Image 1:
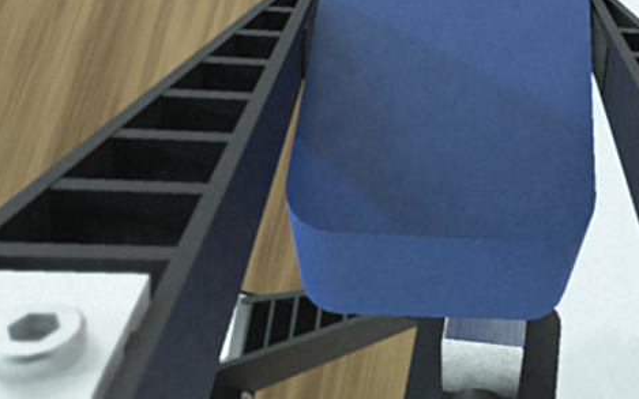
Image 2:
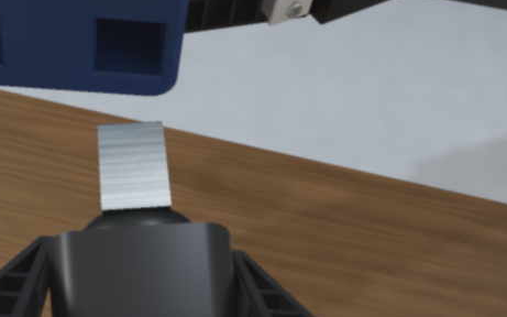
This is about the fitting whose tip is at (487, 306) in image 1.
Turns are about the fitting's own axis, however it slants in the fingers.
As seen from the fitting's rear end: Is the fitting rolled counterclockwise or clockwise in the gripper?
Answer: Counterclockwise
